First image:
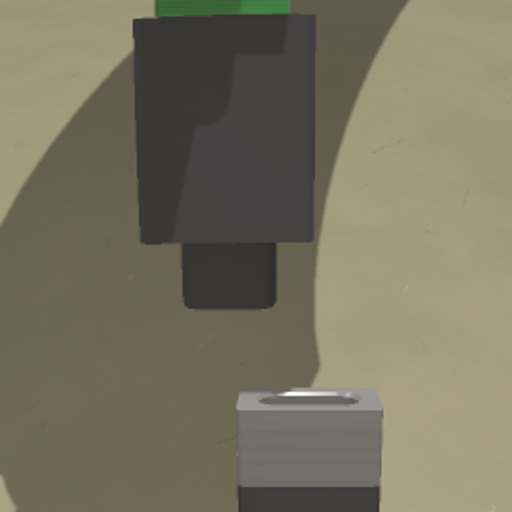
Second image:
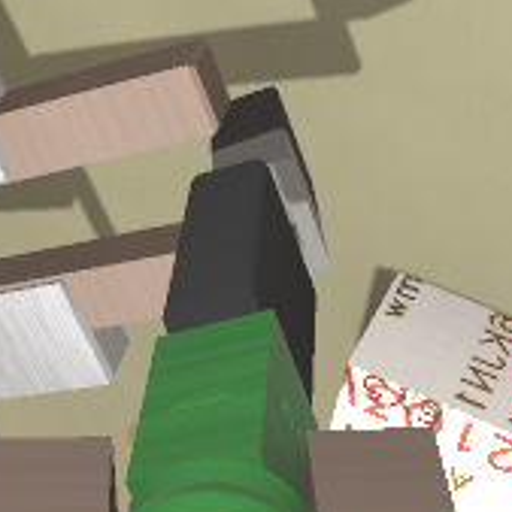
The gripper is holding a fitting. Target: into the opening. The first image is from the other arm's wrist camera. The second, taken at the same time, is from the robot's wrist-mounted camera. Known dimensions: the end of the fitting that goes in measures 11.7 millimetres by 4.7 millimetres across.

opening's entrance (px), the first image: (308, 398)
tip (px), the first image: (229, 304)
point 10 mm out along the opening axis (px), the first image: (309, 320)
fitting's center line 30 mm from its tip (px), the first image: (226, 61)
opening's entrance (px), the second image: (272, 226)
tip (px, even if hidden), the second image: (259, 204)
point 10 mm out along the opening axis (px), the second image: (278, 263)
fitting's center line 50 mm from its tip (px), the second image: (226, 483)
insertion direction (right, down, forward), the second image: [0.04, -0.53, 0.85]
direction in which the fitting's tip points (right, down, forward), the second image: [0.15, -0.57, 0.81]
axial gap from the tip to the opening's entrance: 12 mm
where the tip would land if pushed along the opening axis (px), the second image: (253, 162)
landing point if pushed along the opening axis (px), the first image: (231, 396)
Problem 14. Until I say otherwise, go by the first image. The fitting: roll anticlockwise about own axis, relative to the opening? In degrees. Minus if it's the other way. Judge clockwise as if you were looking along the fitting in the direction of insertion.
-1
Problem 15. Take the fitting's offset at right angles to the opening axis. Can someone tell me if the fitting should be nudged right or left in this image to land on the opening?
It should be nudged right.
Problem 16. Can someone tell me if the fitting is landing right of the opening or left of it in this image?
It's landing left of it.
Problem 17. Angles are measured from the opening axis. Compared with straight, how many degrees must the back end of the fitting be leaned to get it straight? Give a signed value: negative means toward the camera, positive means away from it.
+7°
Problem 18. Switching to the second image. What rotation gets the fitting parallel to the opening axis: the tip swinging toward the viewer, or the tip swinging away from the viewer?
away
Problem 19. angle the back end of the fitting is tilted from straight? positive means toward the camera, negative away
-2°
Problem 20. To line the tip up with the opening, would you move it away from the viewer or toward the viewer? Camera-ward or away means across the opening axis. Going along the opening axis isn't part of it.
away
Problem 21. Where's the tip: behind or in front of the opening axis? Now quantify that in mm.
in front, 10 mm
